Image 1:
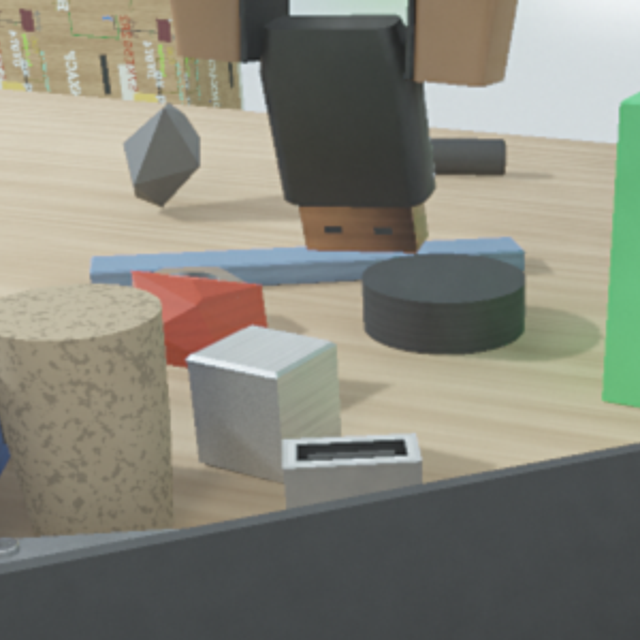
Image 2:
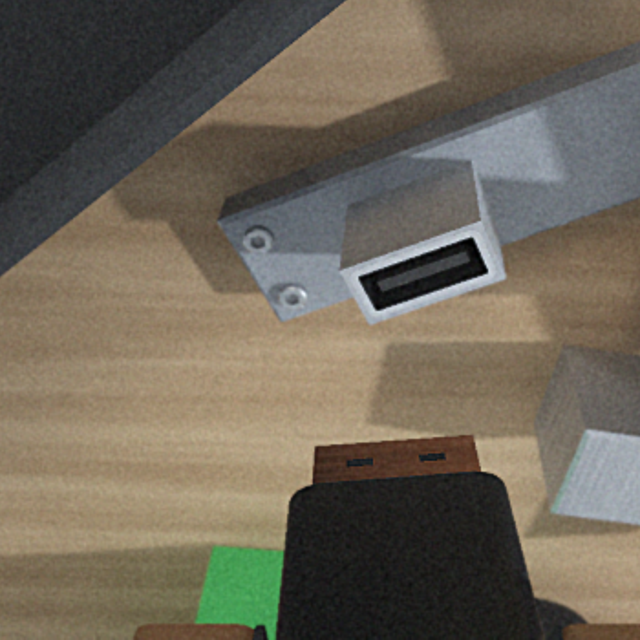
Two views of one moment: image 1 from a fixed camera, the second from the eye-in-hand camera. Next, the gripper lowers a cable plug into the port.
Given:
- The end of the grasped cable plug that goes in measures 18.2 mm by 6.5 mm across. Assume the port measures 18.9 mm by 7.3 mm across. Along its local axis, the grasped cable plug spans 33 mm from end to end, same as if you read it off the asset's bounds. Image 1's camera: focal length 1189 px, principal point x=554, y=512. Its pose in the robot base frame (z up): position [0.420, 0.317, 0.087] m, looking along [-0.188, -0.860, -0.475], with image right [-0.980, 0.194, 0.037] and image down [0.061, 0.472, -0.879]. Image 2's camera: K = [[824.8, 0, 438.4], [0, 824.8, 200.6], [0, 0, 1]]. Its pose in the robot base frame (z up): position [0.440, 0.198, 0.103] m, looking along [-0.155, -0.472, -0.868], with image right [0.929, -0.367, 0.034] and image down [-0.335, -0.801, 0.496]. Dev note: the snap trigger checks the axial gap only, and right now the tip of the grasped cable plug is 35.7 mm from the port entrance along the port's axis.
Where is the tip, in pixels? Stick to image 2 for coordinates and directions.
x=395, y=462
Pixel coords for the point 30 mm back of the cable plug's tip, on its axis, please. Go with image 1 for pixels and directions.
x=337, y=46
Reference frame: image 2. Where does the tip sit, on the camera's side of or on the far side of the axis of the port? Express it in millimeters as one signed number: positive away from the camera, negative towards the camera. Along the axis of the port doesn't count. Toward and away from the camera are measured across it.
1.4
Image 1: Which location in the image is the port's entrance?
x=351, y=450
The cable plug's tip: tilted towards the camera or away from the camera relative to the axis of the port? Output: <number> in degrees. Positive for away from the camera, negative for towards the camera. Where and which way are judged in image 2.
8.7
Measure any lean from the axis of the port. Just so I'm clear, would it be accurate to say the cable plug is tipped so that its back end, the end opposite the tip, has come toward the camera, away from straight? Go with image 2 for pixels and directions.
Yes
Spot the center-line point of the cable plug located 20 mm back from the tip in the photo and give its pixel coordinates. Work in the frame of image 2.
x=406, y=601
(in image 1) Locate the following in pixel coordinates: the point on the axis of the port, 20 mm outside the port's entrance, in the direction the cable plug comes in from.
x=346, y=339
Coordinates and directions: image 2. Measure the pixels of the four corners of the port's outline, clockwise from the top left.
x=356, y=276, x=473, y=235, x=489, y=273, x=376, y=311
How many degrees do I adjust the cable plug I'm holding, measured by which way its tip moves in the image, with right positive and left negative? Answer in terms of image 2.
3.6°
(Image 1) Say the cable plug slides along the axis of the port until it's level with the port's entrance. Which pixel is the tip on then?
x=375, y=449
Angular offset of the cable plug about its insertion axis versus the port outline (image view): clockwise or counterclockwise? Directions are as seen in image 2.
clockwise
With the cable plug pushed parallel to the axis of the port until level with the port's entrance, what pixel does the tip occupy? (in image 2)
x=398, y=282
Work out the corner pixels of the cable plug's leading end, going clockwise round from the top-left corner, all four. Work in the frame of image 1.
x=320, y=234, x=429, y=237, x=418, y=254, x=306, y=251
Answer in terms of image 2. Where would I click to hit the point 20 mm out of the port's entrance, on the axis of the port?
x=426, y=362
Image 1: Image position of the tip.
x=368, y=244
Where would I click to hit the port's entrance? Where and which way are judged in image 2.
x=423, y=274
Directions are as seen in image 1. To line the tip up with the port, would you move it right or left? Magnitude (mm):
left, 4.1 mm
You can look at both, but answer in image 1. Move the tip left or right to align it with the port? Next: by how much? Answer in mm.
left, 4.1 mm
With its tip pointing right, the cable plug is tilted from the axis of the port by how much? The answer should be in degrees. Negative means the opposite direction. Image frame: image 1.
6.4
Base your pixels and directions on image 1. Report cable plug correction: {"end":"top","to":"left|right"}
{"end":"top","to":"right"}
